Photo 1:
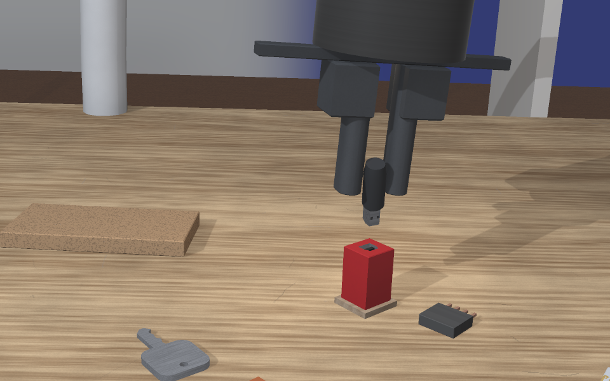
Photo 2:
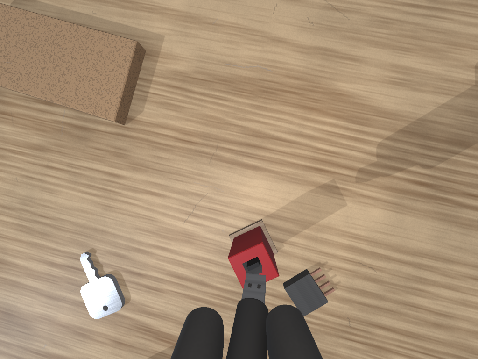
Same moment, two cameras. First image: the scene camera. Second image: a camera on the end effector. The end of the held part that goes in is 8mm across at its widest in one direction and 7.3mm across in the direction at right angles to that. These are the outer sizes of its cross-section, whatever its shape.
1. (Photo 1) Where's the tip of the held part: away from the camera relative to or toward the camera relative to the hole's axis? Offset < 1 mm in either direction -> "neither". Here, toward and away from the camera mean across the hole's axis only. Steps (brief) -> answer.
Photo 1: leading end at (371, 221), hole at (369, 247)
Photo 2: leading end at (256, 280), hole at (253, 267)
Let g be the gap along the axis, d the offset away from photo 1's camera, and s the offset to the right in photo 1
s ≈ 0.6 mm
In photo 1 it looks 13.8 mm out along the axis: 0.92 g + 0.39 d = 13.8
In photo 2 it looks 4.9 mm out along the axis: 0.45 g - 0.84 d + 0.32 s = 4.9
Solving: g = 14.2 mm, d = 2.0 mm
Final answer: away
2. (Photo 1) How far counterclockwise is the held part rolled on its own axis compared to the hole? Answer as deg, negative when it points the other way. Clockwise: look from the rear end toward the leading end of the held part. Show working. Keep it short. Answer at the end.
Across its leading end, its midline runs from (364, 222) to (379, 219)
Matched to the hole, that would run from (366, 224) to (377, 218)
So it's rolled about 25° clockwise
Final answer: -25
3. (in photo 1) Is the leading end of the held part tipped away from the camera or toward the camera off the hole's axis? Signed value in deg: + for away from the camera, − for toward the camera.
21
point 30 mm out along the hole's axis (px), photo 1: (372, 194)
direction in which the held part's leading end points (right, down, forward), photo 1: [0.01, 0.77, 0.64]
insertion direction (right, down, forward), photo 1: [-0.03, 0.95, 0.32]
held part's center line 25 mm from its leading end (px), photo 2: (247, 352)
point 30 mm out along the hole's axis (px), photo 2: (253, 311)
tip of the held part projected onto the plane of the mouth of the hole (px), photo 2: (255, 264)
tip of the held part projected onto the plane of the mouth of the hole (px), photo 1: (370, 245)
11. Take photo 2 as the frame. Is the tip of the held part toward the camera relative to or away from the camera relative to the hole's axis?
toward
